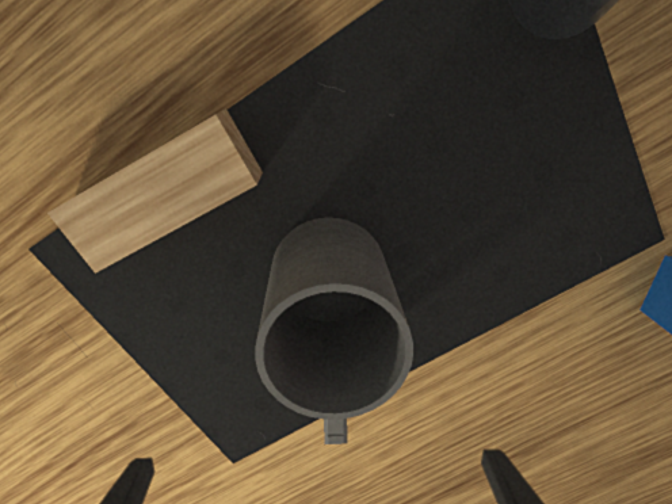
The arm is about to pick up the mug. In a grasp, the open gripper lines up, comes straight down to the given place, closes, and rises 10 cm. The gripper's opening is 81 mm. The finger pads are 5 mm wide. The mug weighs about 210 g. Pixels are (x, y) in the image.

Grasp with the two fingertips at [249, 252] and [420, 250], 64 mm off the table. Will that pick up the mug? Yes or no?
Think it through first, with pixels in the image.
Way in: clear.
The fingers overlap it by 35 mm from their tips.
They only catch its edge, so the first finger pushes it aside.
Answer: No
